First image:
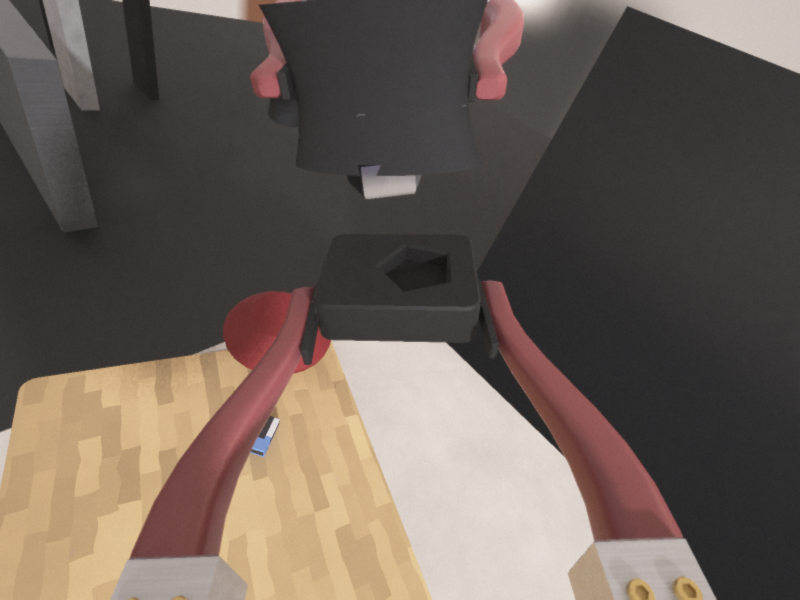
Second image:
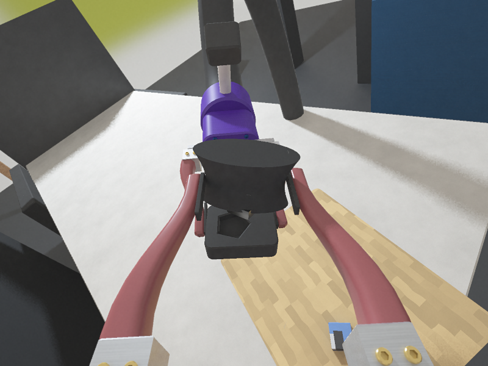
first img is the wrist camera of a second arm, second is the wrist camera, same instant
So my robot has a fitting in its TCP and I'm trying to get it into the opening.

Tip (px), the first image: [387, 183]
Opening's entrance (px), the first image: [416, 265]
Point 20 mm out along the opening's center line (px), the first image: [416, 215]
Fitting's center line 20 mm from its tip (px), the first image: [381, 115]
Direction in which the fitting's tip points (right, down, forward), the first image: [0.07, 0.79, 0.61]
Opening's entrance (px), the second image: [232, 223]
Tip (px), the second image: [244, 205]
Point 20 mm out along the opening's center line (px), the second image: [231, 207]
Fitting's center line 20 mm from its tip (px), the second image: [244, 185]
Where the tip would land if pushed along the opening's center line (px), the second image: [244, 229]
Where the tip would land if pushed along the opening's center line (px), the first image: [390, 255]
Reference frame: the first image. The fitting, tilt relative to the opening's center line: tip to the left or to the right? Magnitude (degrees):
2° right
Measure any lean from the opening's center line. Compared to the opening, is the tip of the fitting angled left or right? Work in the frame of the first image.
Right.
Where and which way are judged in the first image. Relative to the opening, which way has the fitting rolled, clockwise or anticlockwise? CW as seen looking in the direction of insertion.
Clockwise
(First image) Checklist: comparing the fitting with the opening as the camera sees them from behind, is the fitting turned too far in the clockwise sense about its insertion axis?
Yes
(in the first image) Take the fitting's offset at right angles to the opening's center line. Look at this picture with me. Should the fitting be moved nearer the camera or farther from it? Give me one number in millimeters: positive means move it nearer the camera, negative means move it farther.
+6.1 mm
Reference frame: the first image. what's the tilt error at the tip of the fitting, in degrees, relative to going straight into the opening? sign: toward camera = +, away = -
+4°
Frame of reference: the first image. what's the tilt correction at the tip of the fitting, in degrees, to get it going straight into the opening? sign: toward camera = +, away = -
-4°
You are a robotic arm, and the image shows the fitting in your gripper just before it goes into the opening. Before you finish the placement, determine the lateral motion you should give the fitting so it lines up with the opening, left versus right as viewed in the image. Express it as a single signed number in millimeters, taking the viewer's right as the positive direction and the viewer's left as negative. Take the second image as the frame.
-9.2 mm
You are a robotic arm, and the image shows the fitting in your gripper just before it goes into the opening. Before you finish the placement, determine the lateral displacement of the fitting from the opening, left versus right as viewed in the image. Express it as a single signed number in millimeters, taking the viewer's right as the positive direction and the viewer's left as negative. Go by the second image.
+9.2 mm
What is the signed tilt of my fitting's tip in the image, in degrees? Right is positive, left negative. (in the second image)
-3°
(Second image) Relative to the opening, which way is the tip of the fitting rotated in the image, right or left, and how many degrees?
Left, 3 degrees
